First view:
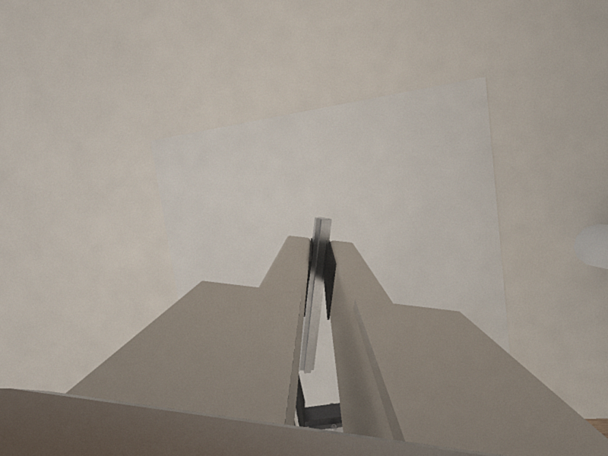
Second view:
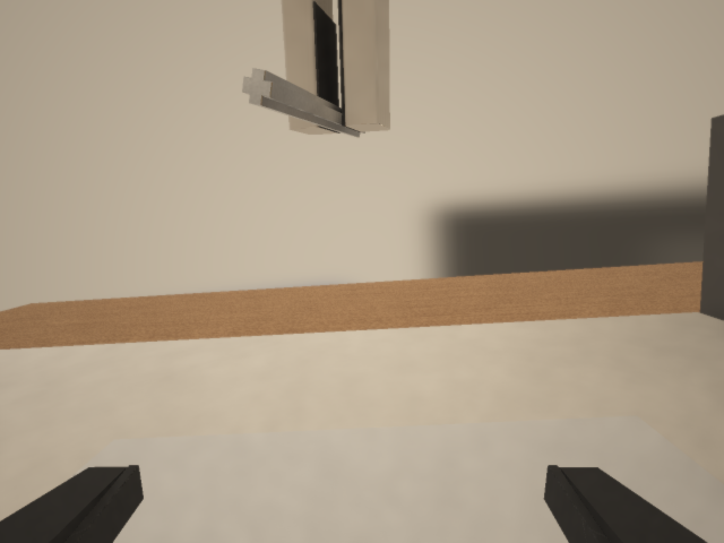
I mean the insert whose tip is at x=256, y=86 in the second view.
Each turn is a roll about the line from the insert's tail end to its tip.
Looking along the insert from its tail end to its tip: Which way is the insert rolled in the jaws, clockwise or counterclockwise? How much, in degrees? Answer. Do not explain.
Counterclockwise, 13.5°

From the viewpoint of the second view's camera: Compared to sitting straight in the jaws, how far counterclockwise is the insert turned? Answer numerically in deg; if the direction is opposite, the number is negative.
-13.5
